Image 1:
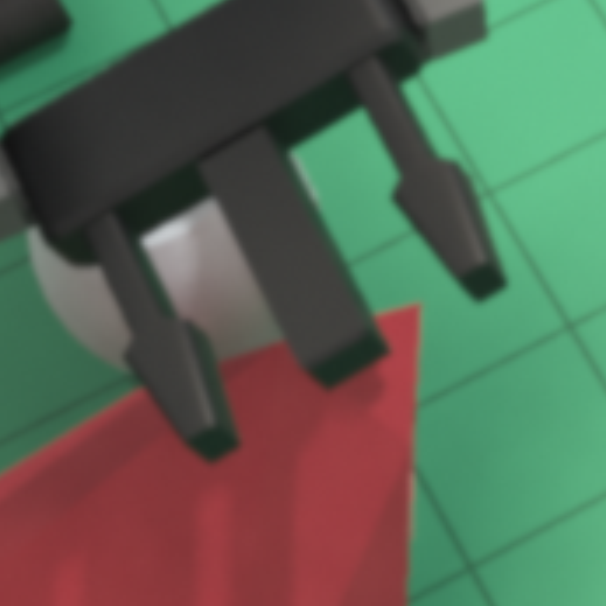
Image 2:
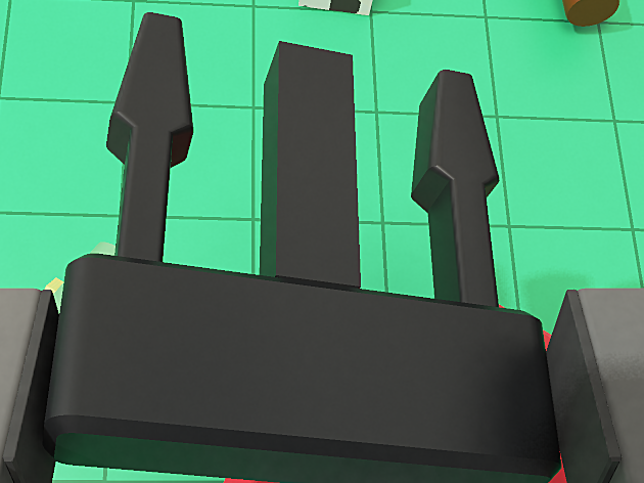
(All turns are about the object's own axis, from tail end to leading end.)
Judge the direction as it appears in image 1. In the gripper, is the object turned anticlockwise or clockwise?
anticlockwise
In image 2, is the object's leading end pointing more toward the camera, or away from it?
away
